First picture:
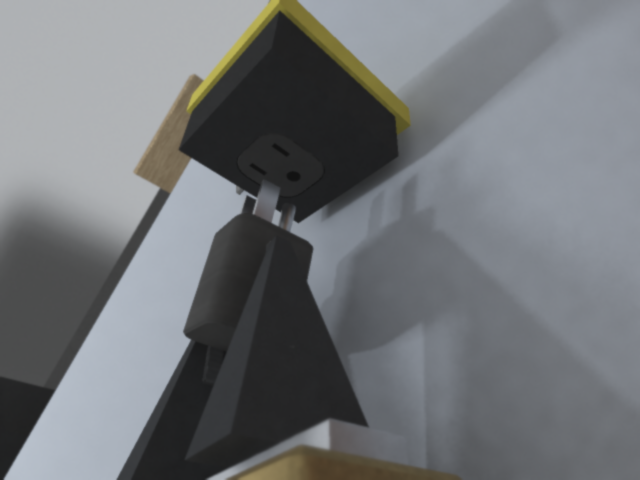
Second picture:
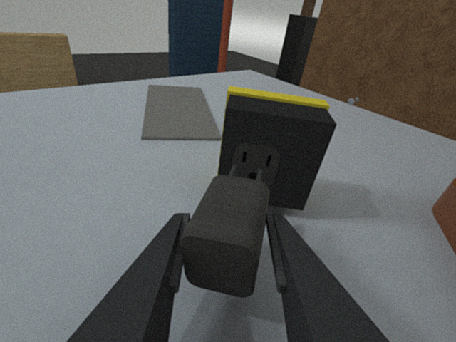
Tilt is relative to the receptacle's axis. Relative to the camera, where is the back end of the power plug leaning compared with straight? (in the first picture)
Away from the camera
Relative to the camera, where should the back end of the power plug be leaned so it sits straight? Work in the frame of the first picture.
Toward the camera
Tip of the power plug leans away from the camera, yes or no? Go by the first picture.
No
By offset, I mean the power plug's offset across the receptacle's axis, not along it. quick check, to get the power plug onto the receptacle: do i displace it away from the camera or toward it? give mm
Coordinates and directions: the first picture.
toward the camera, 4.1 mm
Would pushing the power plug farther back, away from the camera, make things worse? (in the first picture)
Yes
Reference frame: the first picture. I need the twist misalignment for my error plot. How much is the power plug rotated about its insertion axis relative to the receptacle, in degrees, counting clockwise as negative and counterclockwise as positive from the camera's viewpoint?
6.9°
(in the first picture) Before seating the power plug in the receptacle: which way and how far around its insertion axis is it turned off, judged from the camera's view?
counterclockwise 6.9°
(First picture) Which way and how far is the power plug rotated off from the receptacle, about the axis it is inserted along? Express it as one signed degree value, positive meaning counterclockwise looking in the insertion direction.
+6.9°
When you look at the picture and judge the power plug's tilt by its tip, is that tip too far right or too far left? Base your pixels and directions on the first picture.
The tip is too far right.
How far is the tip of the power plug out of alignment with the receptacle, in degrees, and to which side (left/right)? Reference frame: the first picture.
5.2 degrees, right
